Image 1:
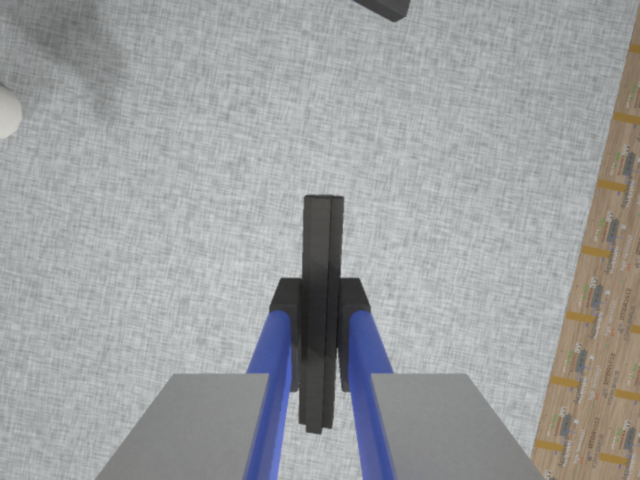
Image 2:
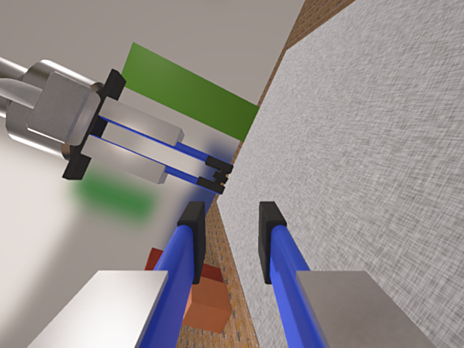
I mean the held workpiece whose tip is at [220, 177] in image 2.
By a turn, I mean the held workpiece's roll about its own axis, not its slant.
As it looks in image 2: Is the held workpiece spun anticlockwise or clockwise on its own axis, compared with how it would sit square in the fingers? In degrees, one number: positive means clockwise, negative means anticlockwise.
9
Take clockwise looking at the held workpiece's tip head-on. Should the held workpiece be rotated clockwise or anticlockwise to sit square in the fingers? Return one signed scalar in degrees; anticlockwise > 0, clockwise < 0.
9
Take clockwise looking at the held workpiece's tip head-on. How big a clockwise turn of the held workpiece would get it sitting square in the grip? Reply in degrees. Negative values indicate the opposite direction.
-9
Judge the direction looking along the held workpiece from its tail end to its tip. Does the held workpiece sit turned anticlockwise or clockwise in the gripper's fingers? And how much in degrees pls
9° anticlockwise
